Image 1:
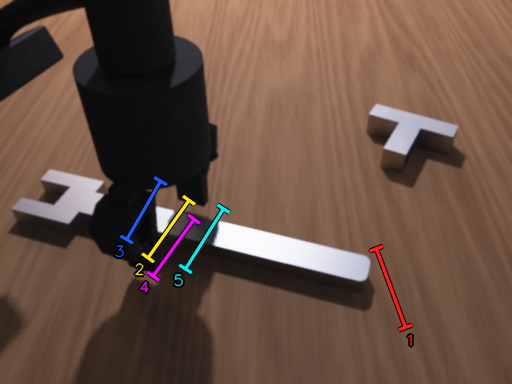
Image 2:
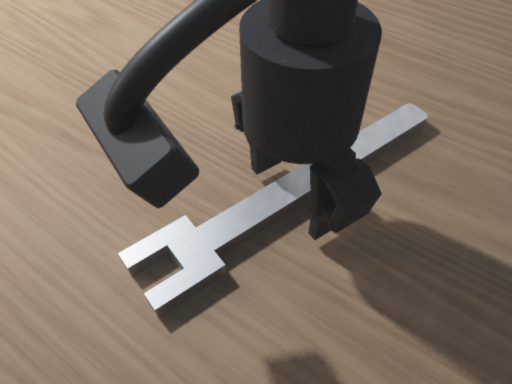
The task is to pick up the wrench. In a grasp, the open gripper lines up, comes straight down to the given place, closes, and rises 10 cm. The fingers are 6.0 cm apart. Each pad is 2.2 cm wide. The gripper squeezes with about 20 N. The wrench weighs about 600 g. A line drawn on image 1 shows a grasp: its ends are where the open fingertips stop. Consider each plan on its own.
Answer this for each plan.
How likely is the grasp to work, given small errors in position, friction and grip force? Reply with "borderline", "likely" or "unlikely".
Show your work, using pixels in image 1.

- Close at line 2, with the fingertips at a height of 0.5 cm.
Open fingertips: [148, 257] and [189, 200]
Way in: clear.
The fingers overlap it by 0.7 cm from their tips.
Width at the pads: 2.2 cm
Once gripped, the pads press on it head-on.
Weight: about 600 g
Center of mass: [170, 227], 0.1 cm horizontally from the middle of where it's gripped
The pads can hold that.
Answer: likely

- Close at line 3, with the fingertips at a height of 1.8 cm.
Open fingertips: [126, 239] and [160, 181]
Way in: clear.
Between the pads: nothing. They close 0.6 cm short of it.
Answer: unlikely
